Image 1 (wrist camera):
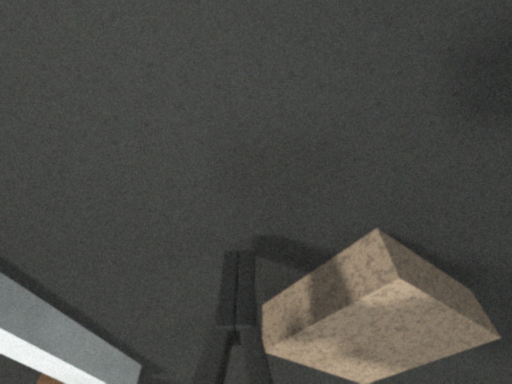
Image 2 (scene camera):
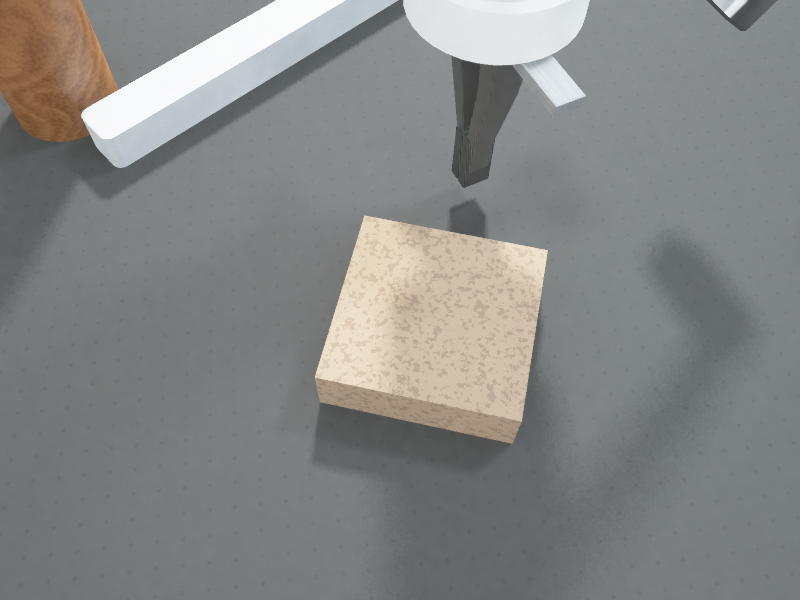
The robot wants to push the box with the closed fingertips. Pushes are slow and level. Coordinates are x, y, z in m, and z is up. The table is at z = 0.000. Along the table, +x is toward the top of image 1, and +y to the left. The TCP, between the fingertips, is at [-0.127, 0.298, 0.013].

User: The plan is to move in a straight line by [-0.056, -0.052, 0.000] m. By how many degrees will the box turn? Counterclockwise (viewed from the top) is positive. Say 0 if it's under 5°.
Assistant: 19
